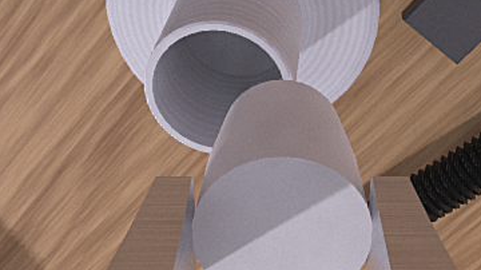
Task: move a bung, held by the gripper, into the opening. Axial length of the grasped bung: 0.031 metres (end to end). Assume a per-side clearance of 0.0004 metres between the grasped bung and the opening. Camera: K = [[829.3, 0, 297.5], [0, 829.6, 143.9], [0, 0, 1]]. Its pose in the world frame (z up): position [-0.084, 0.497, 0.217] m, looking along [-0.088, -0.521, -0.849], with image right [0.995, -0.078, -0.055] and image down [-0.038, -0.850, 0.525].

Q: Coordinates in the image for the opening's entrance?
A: [218, 91]

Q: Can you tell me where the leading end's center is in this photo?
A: [282, 133]

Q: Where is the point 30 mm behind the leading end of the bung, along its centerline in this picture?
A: [282, 233]

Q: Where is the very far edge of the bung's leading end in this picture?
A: [270, 182]

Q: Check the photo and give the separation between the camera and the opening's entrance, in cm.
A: 15.2 cm

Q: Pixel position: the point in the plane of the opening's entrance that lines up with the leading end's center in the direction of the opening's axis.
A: [286, 101]

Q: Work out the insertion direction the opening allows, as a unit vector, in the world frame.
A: [0.00, 0.00, -1.00]

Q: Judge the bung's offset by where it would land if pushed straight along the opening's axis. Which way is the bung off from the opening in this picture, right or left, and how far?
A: Right, 12.5 mm

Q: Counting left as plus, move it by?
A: 12.5 mm

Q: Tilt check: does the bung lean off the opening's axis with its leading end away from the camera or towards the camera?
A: Away

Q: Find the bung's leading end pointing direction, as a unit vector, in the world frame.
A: [-0.08, -0.05, -1.00]

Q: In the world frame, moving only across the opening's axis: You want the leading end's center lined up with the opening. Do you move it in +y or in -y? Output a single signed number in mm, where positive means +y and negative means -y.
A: 2.5

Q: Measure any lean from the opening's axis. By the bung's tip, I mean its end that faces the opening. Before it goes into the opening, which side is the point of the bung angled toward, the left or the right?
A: It's angled toward the left.

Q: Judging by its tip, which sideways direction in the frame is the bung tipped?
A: Left
